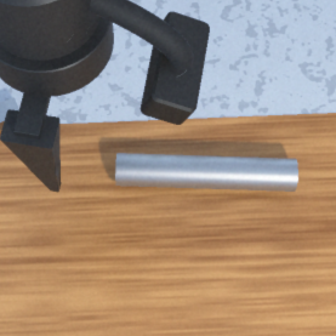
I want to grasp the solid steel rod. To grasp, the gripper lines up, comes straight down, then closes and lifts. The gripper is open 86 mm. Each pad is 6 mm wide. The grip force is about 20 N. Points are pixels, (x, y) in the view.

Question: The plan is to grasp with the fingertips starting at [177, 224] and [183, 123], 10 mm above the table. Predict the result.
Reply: It's held firmly, and lifts cleanly.
